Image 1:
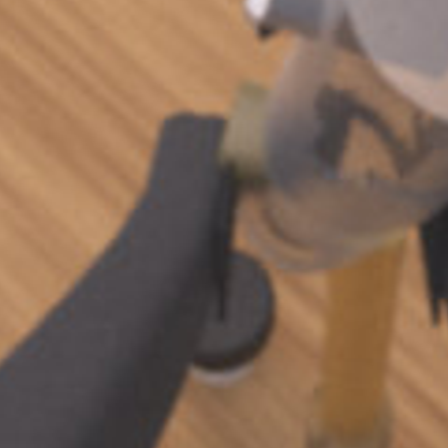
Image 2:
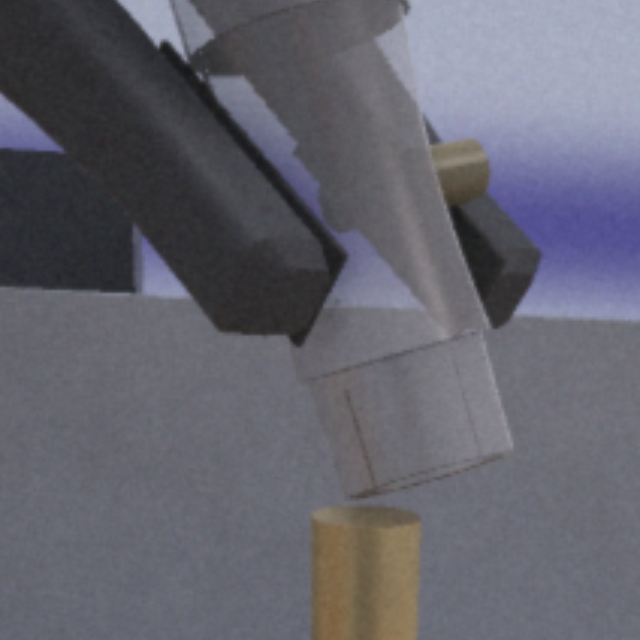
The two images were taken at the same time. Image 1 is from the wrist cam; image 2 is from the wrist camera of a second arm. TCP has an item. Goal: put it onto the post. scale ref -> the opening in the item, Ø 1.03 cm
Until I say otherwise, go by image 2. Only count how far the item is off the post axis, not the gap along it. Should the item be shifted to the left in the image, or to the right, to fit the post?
It should be shifted to the left.
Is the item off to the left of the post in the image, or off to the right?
It's off to the right.
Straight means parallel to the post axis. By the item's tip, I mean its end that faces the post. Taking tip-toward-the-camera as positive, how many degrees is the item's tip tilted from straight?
6 degrees
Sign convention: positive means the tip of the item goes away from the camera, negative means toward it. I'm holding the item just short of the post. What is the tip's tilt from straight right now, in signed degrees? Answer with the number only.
-6
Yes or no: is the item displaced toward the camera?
No
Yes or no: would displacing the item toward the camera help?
Yes
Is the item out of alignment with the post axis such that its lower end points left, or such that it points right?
Right
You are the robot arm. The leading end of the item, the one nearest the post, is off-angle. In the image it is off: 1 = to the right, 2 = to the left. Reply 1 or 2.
1
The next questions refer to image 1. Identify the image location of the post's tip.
[370, 214]
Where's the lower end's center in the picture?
[303, 203]
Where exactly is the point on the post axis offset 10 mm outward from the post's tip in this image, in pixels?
[374, 173]
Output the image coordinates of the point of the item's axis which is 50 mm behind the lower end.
[389, 102]
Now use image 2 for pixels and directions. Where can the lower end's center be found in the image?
[429, 475]
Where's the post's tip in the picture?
[366, 516]
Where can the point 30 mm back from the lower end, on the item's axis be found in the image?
[330, 138]
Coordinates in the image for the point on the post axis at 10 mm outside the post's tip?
[368, 401]
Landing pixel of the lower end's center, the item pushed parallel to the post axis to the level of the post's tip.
[428, 505]
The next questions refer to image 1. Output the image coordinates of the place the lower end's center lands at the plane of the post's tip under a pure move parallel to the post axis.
[303, 214]
